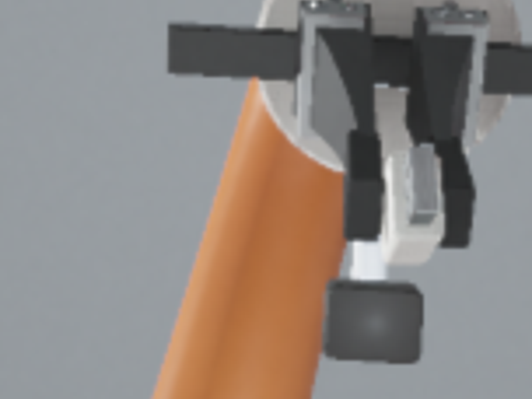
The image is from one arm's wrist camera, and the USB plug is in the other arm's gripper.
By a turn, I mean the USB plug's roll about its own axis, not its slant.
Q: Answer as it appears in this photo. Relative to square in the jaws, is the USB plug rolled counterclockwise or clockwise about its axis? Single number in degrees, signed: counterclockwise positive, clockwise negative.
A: 6.0

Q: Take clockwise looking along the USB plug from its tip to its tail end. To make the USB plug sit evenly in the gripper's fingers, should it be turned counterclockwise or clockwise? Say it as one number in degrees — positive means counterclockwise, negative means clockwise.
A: -6.0
